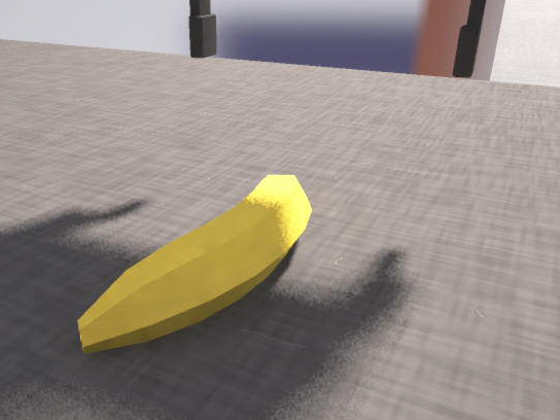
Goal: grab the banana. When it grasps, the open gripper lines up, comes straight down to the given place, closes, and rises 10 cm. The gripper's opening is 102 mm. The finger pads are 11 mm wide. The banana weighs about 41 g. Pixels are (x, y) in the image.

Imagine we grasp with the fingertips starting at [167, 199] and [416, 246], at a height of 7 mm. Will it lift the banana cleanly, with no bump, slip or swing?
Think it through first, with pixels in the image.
Way in: clear.
The fingers overlap it by 15 mm from their tips.
Width at the pads: 27 mm
Once gripped, the pads press on it about 10° from head-on.
Weight: about 41 g
Center of mass: [239, 241], 30 mm horizontally from the middle of where it's gripped
The pads can hold that.
Answer: Yes.
